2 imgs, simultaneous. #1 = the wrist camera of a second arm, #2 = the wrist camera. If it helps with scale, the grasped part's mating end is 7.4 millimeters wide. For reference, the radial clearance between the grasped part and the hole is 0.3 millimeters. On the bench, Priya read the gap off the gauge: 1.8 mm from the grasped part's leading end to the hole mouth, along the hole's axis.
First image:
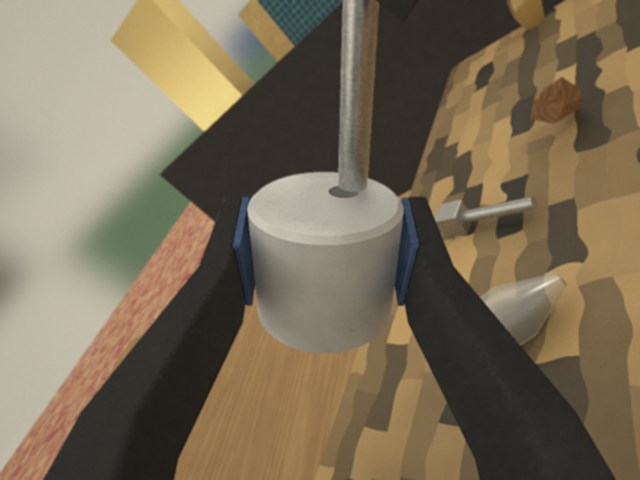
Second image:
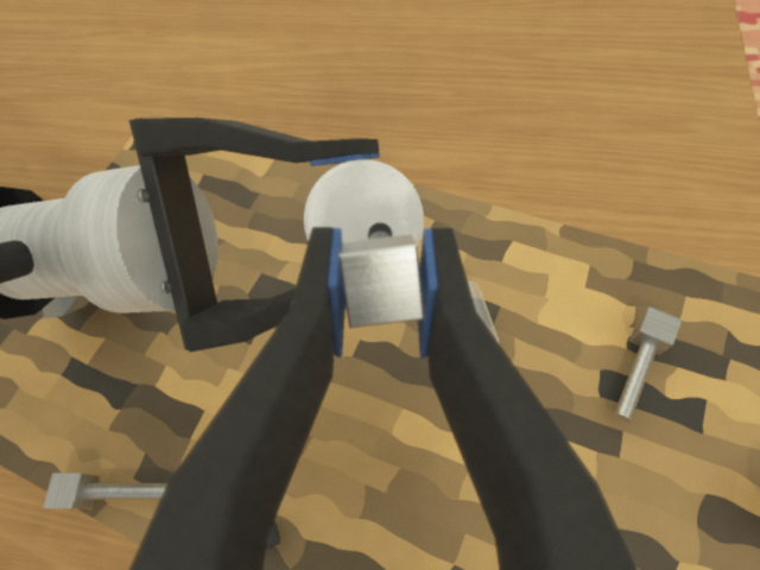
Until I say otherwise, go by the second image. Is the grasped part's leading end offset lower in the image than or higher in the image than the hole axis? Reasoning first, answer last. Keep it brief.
Tip at (380, 242), hole at (380, 234)
Gap along the axis ≈ 1.8 mm
Pushed straight in, it lands at (380, 241)
Its miss has a component of 6.8 px down in the image
Scale that way ≈ 3.09 px/mm
Offset = 6.8 / 3.09 = 2.2 mm
So: Lower
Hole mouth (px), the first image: (343, 191)
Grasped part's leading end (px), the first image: (352, 185)
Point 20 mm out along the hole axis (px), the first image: (346, 112)
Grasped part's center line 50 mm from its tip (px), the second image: (381, 279)
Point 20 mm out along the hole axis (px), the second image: (380, 245)
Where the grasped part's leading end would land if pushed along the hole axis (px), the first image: (352, 192)
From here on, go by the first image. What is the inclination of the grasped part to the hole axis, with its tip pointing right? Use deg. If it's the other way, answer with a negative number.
0
